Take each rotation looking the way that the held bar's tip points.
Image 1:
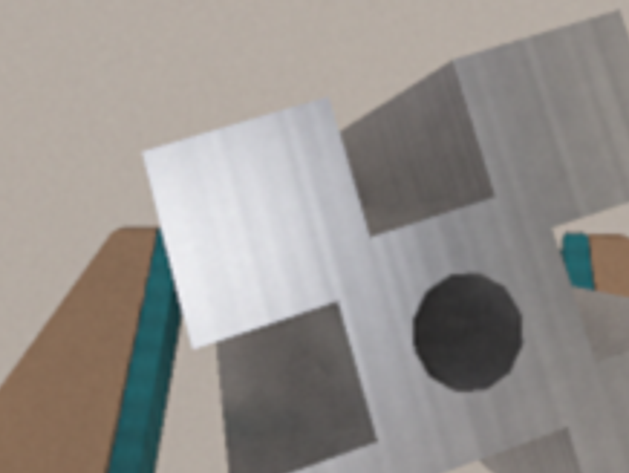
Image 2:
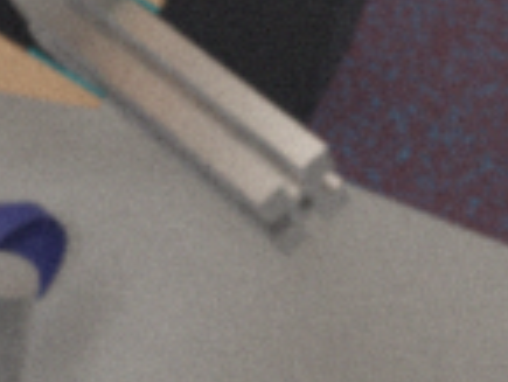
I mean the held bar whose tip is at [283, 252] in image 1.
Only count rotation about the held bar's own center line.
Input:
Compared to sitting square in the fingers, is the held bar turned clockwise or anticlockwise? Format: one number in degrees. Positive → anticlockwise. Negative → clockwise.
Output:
18

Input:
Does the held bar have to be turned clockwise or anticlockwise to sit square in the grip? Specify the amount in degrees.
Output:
clockwise, 18°

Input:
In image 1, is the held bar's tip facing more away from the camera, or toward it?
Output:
away
